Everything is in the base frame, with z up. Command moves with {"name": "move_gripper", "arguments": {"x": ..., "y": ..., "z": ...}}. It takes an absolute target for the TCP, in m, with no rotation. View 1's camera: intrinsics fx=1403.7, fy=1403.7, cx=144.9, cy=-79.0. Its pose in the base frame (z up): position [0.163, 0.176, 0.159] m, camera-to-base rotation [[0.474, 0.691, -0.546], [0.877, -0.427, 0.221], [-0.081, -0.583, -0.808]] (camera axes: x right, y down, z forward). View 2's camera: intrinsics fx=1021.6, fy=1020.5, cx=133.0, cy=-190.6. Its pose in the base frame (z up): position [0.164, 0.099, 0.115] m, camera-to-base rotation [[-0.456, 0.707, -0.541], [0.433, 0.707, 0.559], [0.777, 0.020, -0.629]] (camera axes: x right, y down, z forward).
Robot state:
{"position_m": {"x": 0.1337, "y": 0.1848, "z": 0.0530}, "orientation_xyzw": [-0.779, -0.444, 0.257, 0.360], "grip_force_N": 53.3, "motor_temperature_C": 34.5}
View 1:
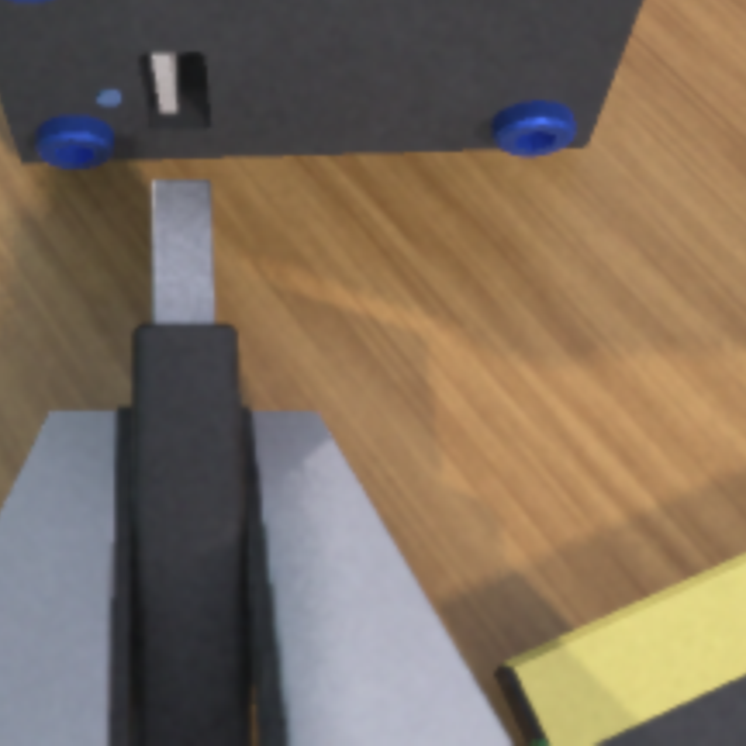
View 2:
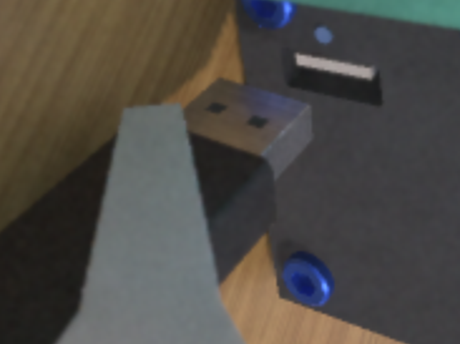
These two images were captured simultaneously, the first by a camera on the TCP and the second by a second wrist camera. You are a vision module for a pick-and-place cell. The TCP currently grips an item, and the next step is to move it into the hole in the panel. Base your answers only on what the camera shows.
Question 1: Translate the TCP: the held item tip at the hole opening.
{"name": "move_gripper", "arguments": {"x": 0.1262, "y": 0.1889, "z": 0.0567}}
